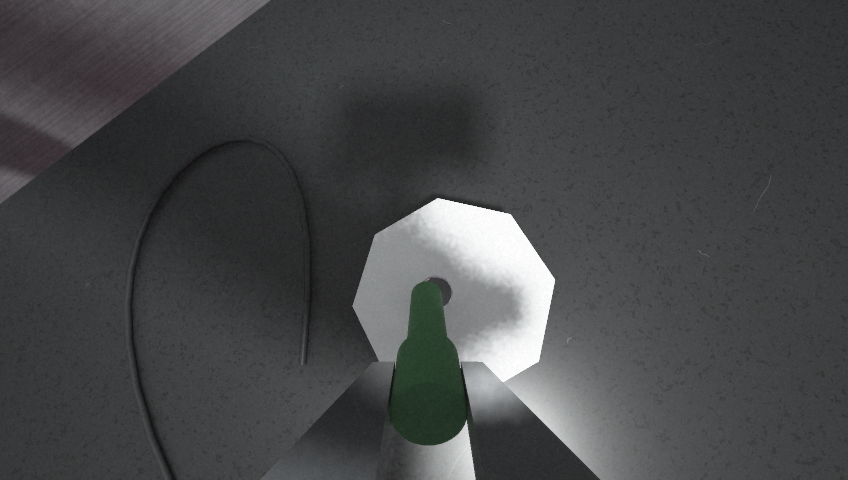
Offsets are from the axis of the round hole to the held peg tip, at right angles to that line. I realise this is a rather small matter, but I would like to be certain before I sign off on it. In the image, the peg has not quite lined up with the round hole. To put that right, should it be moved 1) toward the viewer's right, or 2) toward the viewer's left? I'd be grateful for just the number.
1
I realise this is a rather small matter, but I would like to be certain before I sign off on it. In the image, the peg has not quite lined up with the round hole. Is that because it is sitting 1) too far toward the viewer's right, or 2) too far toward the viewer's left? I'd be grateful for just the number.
2
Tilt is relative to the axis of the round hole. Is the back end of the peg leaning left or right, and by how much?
Right, 6°
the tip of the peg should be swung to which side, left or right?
right
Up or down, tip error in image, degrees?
Up 27°
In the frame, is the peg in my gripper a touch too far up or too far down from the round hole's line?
down
